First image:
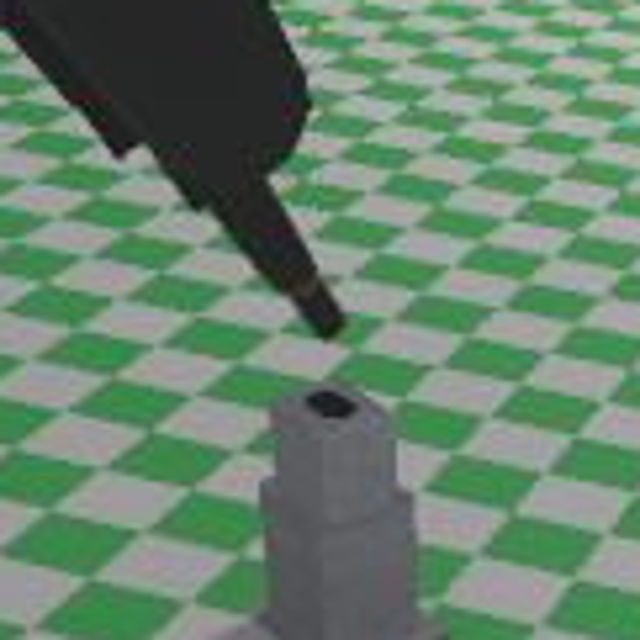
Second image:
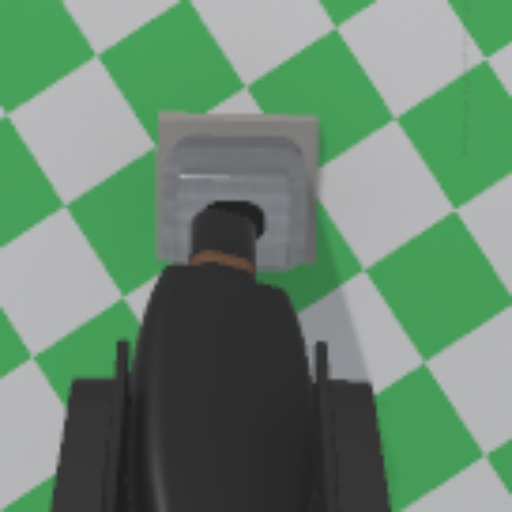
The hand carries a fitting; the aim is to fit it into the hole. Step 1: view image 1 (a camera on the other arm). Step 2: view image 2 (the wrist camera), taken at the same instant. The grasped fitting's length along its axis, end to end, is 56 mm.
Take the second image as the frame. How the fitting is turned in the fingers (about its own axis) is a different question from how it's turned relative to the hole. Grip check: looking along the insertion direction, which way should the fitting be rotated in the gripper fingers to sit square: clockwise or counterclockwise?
Counterclockwise
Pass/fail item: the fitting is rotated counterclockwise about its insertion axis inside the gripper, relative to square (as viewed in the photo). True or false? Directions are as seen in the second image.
False
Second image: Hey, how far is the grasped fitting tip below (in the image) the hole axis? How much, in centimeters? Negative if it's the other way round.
-0.09
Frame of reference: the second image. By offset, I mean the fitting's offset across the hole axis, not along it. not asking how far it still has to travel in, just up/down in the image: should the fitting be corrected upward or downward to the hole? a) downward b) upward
a
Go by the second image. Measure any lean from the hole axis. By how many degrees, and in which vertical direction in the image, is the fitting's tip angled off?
29° up
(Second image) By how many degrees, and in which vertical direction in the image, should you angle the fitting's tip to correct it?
29° down
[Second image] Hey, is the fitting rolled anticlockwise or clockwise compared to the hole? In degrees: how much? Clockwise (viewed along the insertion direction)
clockwise, 16 deg
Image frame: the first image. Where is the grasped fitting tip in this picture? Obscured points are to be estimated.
(328, 321)
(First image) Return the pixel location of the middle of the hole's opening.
(330, 405)
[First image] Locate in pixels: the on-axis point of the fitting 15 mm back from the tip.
(265, 229)
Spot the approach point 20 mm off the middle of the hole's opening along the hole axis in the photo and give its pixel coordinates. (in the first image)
(320, 244)
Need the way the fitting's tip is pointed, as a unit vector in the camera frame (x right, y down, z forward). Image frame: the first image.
[0.35, 0.56, 0.75]
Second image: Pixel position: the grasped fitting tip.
(222, 227)
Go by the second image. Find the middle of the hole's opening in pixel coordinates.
(232, 222)
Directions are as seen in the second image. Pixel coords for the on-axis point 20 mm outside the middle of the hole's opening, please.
(229, 250)
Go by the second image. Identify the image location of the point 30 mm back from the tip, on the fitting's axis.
(221, 442)
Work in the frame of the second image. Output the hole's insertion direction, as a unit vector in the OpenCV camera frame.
[0.02, -0.04, 1.00]
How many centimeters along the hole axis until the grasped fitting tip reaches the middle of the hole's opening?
1.01 cm
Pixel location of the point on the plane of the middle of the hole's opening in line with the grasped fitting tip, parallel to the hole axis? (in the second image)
(225, 214)
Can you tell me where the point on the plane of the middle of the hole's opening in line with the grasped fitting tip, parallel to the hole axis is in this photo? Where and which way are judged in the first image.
(333, 400)
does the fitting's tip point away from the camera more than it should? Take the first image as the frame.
yes
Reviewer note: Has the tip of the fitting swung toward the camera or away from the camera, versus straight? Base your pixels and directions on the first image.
The tip has swung 17° away from the camera.
